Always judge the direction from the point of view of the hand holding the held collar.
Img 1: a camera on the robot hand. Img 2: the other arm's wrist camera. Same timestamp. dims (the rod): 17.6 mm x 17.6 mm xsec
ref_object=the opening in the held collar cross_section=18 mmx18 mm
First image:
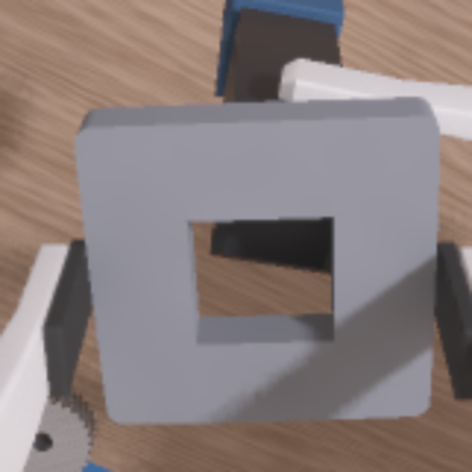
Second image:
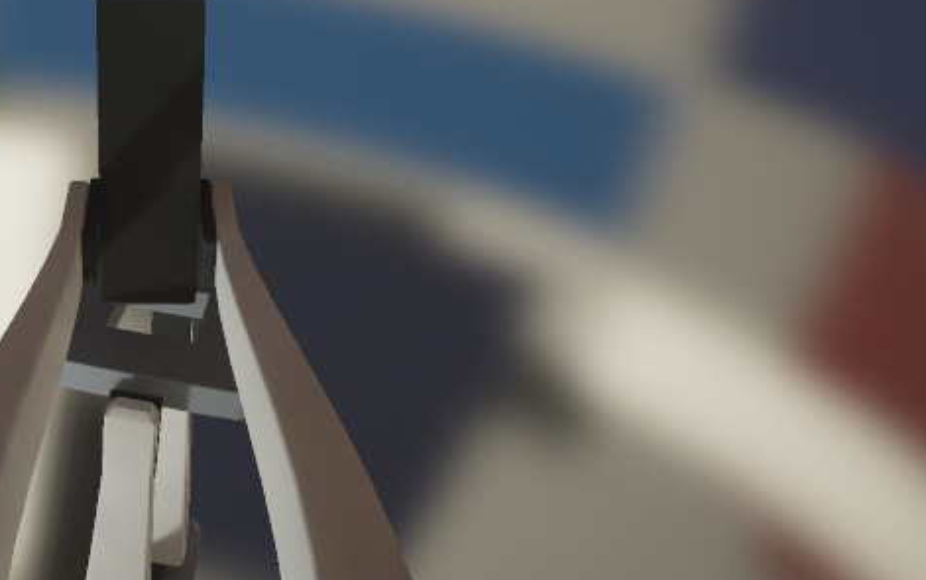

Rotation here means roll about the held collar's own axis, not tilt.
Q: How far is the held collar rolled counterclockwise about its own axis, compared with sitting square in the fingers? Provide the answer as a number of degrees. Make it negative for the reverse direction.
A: +2
